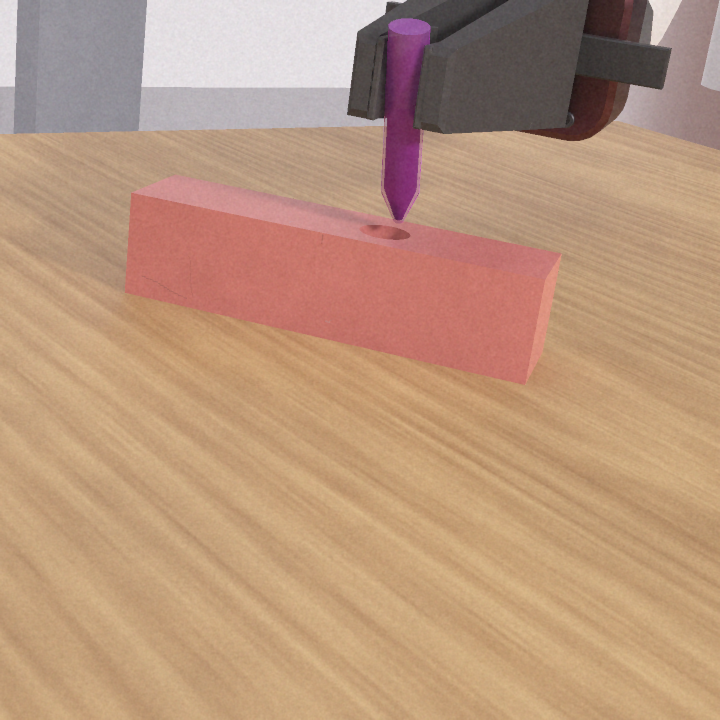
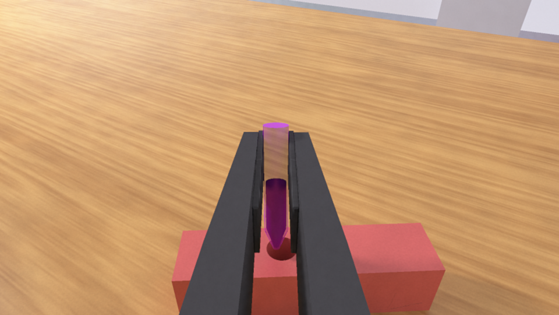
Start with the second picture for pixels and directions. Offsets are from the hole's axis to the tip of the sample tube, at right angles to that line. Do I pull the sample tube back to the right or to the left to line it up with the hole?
right

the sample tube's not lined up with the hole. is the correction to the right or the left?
to the right

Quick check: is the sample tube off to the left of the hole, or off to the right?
It's off to the left.

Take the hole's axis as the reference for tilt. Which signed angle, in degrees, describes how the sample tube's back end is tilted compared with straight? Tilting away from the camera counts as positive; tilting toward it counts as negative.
+17°

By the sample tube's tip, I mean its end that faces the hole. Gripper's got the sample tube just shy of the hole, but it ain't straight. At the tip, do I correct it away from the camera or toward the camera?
Away

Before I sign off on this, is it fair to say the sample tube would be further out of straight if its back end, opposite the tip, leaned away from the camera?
Yes

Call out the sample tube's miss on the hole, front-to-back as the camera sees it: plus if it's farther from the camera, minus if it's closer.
-2.4 mm
